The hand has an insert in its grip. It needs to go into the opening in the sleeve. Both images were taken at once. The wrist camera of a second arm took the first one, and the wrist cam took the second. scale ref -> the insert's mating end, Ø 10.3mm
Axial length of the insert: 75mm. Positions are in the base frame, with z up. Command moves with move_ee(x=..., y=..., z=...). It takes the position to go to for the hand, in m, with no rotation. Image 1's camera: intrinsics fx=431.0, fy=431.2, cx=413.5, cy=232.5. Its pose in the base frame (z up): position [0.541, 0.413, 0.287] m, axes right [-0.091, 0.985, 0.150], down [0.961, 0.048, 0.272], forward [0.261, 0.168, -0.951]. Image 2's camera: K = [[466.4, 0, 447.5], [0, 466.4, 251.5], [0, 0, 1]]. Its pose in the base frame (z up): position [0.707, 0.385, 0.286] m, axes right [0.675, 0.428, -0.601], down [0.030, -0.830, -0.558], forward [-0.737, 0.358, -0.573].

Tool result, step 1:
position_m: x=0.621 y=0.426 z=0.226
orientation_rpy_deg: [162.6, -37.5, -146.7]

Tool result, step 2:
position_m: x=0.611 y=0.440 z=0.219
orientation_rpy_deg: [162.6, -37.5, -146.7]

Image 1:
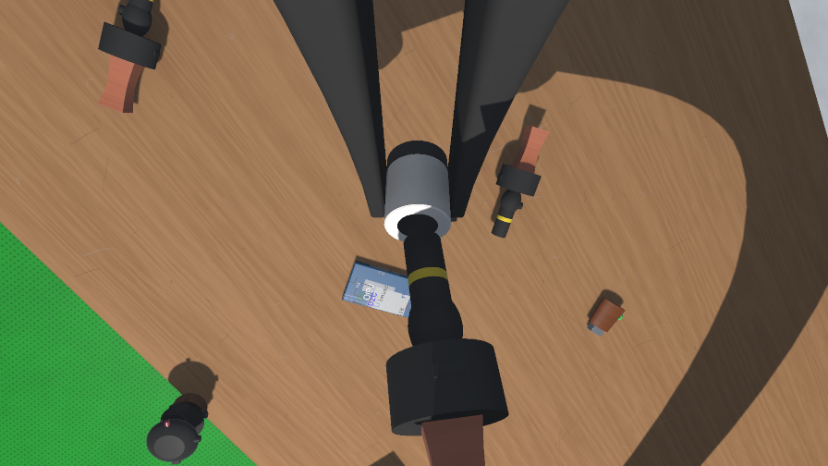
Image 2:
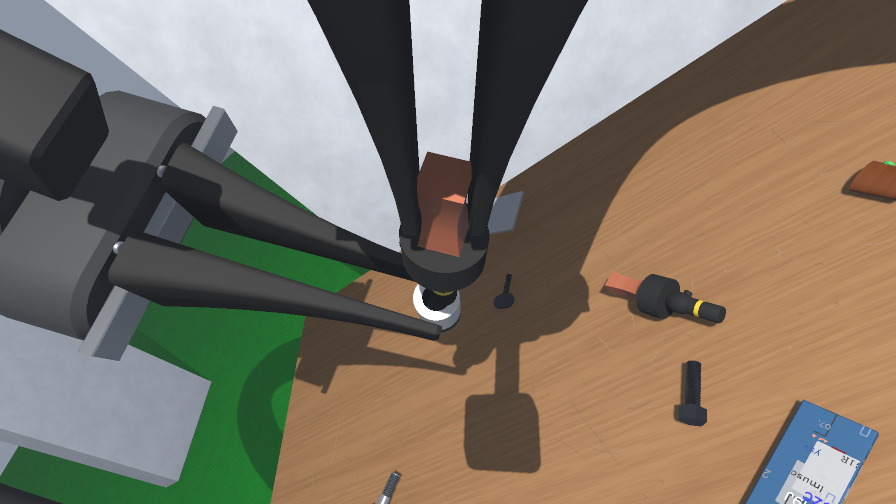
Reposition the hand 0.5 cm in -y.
move_ee(x=0.611, y=0.435, z=0.219)

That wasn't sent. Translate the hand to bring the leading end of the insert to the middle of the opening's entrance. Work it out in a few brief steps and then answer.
Now at x=0.611 y=0.440 z=0.219
Move by x=-0.004 y=-0.001 z=-0.001
x: 0.611 - 0.004 = 0.607
y: 0.440 - 0.001 = 0.439
z: 0.219 - 0.001 = 0.218
Final answer: move_ee(x=0.607, y=0.439, z=0.218)

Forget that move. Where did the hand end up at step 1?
x=0.621 y=0.426 z=0.226
